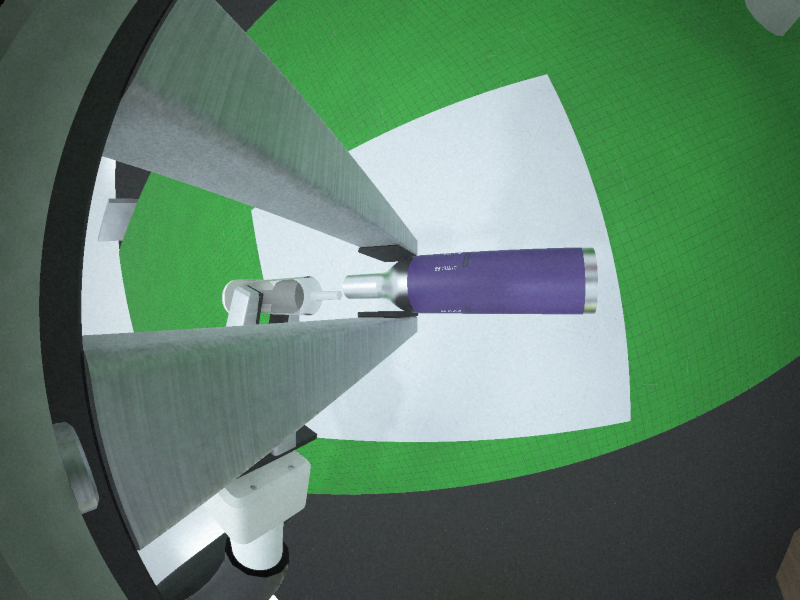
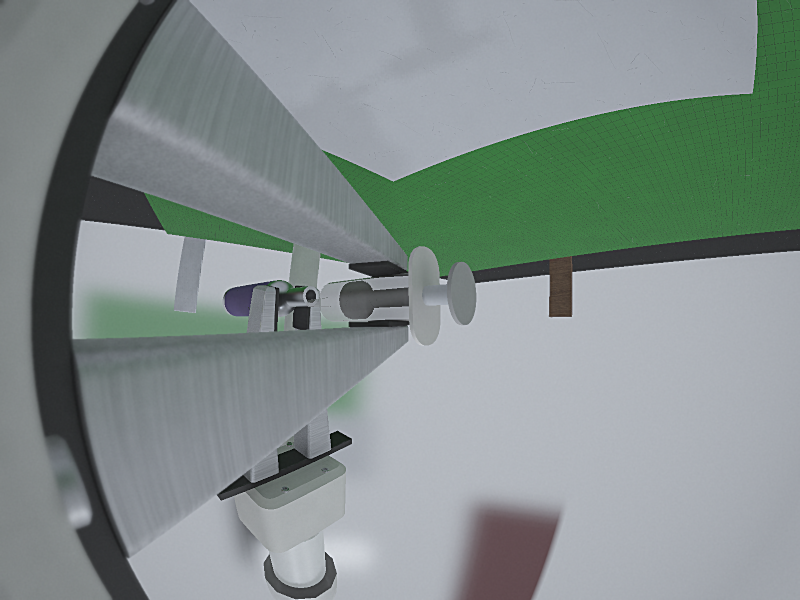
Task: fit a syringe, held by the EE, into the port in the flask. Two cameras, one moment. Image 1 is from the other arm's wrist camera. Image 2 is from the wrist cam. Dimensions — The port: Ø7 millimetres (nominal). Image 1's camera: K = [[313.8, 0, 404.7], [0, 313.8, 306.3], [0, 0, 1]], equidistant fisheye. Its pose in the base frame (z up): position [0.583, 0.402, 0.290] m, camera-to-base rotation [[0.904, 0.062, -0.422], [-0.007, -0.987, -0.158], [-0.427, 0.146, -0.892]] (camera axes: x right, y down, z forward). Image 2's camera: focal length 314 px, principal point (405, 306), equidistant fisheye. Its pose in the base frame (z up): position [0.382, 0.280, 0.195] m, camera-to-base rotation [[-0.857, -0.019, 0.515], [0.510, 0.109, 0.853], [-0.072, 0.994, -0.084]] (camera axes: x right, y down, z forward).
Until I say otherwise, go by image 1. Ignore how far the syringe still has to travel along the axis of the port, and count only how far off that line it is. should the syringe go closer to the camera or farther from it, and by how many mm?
farther from the camera, 4.0 mm

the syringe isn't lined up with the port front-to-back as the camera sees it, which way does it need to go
back, away from the camera

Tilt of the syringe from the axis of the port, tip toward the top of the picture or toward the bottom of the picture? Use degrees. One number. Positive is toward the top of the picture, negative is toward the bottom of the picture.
0

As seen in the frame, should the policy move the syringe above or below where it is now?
Above

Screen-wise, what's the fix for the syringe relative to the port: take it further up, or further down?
Take it further up on the screen.
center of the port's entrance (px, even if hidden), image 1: (350, 287)
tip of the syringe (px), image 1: (339, 295)
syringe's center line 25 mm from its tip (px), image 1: (299, 296)
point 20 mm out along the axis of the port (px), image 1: (316, 288)
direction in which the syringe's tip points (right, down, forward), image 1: [0.88, 0.01, -0.47]
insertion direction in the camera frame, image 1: [0.89, 0.00, -0.46]
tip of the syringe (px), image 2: (309, 303)
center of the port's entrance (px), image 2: (311, 296)
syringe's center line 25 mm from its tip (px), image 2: (343, 301)
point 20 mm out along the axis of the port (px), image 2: (336, 294)
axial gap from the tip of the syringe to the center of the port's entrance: 2.9 mm
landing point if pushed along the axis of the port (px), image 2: (305, 303)
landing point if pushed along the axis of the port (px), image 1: (344, 295)

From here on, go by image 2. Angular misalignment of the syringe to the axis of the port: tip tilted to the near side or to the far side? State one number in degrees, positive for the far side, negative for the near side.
0
